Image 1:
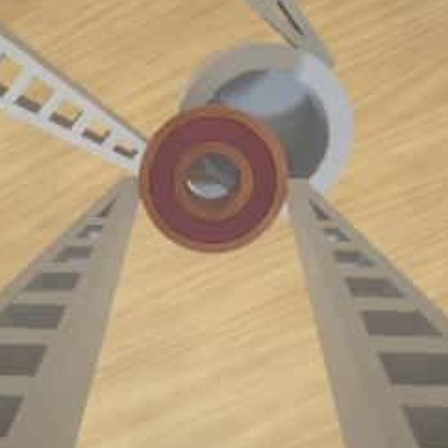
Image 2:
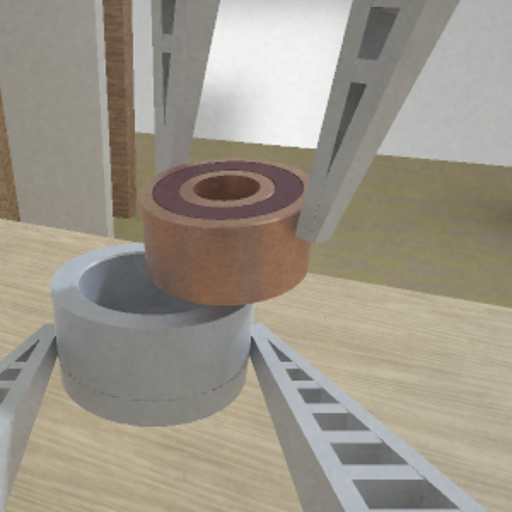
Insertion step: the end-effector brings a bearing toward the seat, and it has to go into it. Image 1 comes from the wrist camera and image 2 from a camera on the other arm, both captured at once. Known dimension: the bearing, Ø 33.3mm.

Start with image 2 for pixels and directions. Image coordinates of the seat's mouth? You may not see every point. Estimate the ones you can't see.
(153, 278)

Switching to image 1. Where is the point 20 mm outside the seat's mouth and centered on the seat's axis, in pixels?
(278, 153)

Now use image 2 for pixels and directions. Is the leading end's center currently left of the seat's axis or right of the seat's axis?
Right

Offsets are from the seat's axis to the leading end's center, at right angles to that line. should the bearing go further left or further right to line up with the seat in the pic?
further left

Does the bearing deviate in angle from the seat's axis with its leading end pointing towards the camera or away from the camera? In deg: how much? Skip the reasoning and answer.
Away, 7°

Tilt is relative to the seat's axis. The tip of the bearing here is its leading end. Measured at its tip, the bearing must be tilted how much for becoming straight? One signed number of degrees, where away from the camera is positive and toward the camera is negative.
-7°

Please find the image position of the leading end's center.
(226, 260)

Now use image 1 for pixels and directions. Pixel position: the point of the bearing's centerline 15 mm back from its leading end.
(213, 181)

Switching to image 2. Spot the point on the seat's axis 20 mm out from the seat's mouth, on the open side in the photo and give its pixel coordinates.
(153, 188)

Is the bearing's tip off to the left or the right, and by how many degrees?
The right, 4°

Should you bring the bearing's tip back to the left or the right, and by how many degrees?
The left, 4°

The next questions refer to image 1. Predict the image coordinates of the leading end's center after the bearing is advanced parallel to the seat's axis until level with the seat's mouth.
(209, 166)

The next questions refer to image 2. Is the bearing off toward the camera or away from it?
toward

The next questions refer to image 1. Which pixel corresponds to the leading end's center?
(211, 172)

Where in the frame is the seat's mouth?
(264, 136)

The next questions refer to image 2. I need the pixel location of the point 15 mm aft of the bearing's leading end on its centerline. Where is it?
(226, 190)

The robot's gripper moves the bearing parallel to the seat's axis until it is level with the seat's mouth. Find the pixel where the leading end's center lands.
(223, 289)
